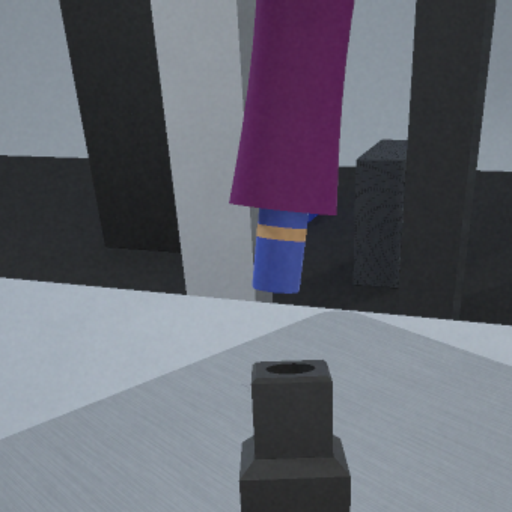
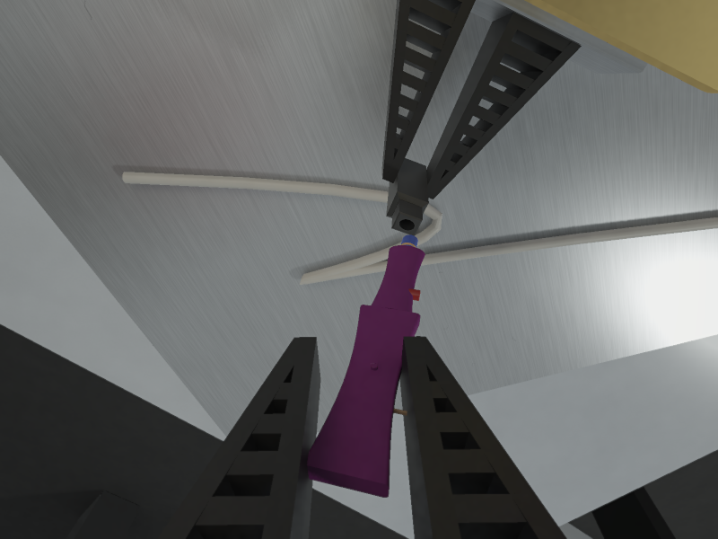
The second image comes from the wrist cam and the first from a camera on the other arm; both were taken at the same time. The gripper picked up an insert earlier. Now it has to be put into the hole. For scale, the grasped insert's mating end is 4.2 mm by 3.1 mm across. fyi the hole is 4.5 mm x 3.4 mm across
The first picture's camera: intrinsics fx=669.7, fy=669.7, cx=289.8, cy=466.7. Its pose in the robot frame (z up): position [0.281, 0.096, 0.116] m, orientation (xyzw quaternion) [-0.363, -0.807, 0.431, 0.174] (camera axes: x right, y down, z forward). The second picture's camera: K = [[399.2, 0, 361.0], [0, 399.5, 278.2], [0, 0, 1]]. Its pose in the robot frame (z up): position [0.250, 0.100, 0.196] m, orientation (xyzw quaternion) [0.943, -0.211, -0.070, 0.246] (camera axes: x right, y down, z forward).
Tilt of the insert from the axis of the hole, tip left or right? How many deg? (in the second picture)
right, 8°
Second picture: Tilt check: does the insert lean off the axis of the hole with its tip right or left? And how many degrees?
right, 8°
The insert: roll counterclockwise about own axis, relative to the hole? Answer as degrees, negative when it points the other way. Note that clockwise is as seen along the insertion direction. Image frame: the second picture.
19
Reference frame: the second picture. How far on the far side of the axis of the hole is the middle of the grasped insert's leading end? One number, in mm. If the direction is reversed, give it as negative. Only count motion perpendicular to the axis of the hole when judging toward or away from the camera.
0
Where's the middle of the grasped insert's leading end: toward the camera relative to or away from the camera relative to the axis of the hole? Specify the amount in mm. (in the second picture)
0 mm
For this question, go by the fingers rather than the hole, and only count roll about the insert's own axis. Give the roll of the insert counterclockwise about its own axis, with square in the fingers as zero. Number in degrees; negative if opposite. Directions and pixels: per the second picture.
0
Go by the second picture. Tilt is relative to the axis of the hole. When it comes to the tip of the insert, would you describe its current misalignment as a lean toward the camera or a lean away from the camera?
Away
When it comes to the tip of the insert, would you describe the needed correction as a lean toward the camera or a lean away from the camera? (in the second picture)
Toward
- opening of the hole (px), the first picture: [290, 368]
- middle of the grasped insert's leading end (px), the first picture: [275, 289]
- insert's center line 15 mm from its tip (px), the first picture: [296, 92]
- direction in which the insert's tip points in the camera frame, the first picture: [-0.12, 0.91, 0.40]
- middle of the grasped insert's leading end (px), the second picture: [410, 239]
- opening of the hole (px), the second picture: [406, 224]
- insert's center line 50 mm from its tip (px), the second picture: [370, 385]
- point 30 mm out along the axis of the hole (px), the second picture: [406, 293]
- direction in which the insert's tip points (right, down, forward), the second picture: [0.23, -0.58, 0.78]
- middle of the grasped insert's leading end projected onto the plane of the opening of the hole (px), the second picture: [410, 226]
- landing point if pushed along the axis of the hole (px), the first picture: [278, 368]
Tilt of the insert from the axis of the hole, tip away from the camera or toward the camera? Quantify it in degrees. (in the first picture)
toward, 1°
